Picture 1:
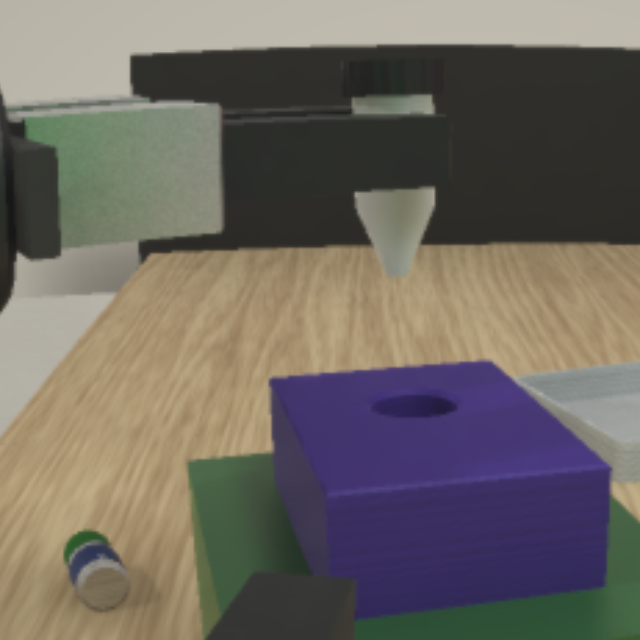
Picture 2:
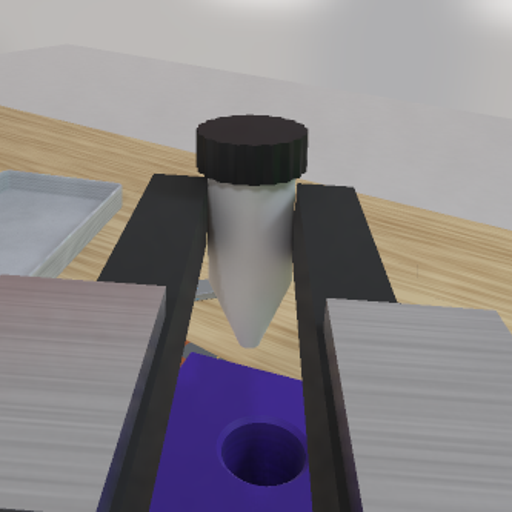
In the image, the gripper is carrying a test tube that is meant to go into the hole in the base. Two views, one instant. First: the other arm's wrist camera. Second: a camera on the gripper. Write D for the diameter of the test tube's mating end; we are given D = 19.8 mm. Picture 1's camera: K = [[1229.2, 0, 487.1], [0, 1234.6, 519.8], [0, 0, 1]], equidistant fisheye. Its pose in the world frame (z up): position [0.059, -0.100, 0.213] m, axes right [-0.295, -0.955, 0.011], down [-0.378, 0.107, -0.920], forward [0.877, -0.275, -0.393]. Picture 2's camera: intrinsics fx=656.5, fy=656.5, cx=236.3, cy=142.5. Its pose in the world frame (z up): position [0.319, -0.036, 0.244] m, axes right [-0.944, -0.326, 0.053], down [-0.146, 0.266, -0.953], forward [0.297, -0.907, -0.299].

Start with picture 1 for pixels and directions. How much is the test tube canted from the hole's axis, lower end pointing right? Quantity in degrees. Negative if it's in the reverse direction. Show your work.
Lower end at (397, 275)
50 mm back along its center line: (392, 76)
If it were straight, that would be at (396, 76)
The difference has a component of 4.2 px left
At about 4.1 px/mm, that's 4.2 / 4.1 = 1.0 mm
Its top leans asin(1.0 / 50) = 1° that way, so its lower end points right
=> 1
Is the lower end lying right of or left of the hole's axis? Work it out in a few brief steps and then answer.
Lower end at (397, 275), hole at (414, 402)
Gap along the axis ≈ 32.3 mm
Pushed straight in, it lands at (398, 397)
Its miss has a component of 15.6 px left
Scale that way ≈ 3.88 px/mm
Offset = 15.6 / 3.88 = 4.0 mm
=> left
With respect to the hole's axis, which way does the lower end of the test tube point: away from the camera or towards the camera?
towards
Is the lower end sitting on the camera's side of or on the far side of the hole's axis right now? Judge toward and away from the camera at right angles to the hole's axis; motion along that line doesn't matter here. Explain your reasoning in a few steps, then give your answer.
Picture 1: lower end at (397, 275), hole at (414, 402)
Picture 2: lower end at (249, 342), hole at (263, 448)
Let g be the gap along the axis, d the offset away from picture 1's camera, and s the offset to the right in picture 1
s ≈ -4.0 mm
In picture 1 it looks 32.0 mm out along the axis: 0.95 g + 0.3 d = 32.0
In picture 2 it looks -5.6 mm across the axis (right is positive): -0.89 d + 0.45 s = -5.6
Solving: g = 32.3 mm, d = 4.3 mm
=> far side
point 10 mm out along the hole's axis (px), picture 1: (414, 364)
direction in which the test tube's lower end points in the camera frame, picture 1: [0.01, 0.93, 0.36]
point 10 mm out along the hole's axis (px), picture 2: (266, 416)
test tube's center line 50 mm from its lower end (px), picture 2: (251, 146)
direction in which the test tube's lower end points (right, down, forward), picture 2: [-0.01, 0.96, 0.29]
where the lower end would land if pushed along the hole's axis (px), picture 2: (241, 450)
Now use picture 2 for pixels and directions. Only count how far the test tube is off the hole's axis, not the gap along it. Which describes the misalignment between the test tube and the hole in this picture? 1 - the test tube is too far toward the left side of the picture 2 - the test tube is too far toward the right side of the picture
1
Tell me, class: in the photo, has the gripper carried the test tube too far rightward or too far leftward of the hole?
It has carried it too far leftward.
